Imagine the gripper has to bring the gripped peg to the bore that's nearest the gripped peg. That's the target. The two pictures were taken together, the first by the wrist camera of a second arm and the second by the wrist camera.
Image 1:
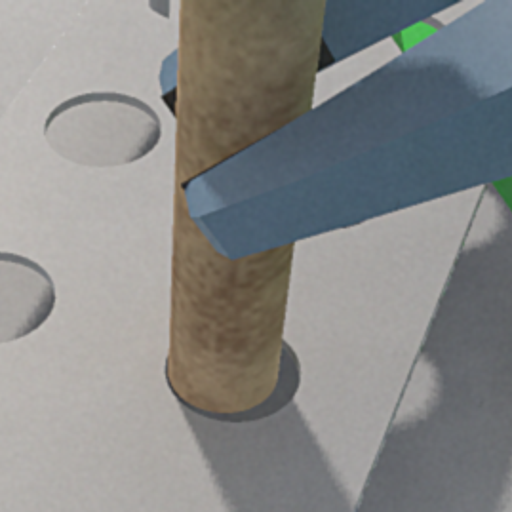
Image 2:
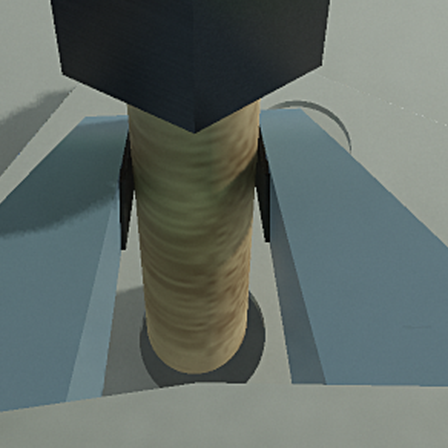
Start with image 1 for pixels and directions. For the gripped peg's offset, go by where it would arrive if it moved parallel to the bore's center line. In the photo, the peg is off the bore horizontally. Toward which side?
The left side

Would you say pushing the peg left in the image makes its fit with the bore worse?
Yes

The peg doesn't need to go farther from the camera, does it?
Yes, it does.

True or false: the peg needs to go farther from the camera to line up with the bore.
True
